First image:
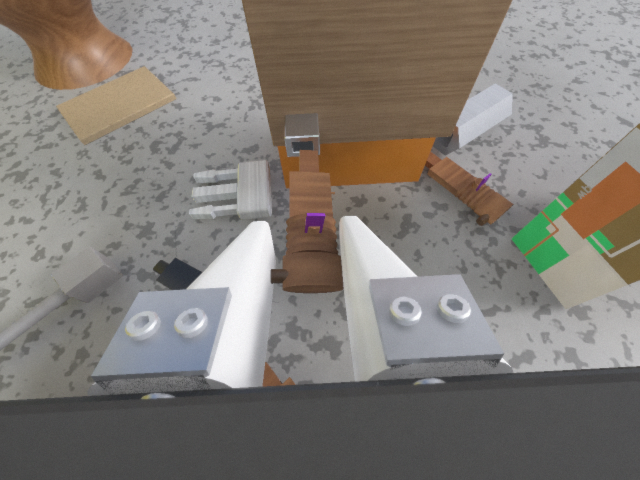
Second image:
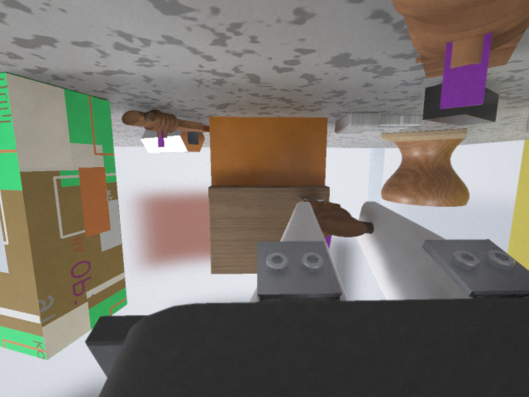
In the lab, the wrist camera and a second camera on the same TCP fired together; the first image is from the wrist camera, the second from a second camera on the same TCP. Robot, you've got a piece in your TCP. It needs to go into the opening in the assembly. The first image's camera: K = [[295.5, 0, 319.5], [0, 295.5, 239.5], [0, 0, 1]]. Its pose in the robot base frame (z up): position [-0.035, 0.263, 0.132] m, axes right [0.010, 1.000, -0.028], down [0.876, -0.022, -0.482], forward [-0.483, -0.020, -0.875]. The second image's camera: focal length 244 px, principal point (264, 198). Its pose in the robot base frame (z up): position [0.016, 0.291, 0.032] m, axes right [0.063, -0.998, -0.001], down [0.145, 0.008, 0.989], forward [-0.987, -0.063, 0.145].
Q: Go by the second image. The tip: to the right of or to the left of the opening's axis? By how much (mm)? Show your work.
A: Tip at (310, 202), opening at (313, 207)
Gap along the axis ≈ 0.1 mm
Pushed straight in, it lands at (309, 202)
Its miss has a component of 3.3 px left
Scale that way ≈ 1.82 px/mm
Offset = 3.3 / 1.82 = 1.8 mm
So: 1.8 mm left

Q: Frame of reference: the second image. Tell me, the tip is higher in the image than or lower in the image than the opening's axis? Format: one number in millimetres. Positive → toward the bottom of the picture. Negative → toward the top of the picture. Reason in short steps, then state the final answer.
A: Tip at (310, 202), opening at (313, 207)
Gap along the axis ≈ 0.1 mm
Pushed straight in, it lands at (309, 202)
Its miss has a component of 5.8 px toward the top of the picture
Scale that way ≈ 1.8 px/mm
Offset = 5.8 / 1.8 = 3.2 mm
So: -3.2

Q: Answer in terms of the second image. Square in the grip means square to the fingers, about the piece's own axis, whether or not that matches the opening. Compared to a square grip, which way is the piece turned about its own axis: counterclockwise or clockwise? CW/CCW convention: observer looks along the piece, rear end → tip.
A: clockwise
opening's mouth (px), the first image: (302, 147)
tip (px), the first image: (308, 153)
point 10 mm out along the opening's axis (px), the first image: (303, 168)
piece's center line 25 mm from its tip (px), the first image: (310, 210)
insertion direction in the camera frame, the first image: [-0.05, -0.87, 0.48]
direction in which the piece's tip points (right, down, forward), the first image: [-0.05, -0.87, 0.48]
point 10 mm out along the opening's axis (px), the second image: (317, 211)
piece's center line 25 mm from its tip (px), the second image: (321, 211)
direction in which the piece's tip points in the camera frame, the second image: [-0.03, -0.15, 0.99]
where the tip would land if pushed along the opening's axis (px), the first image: (308, 153)

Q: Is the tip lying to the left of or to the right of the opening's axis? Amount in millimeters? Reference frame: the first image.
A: 1.9 mm right
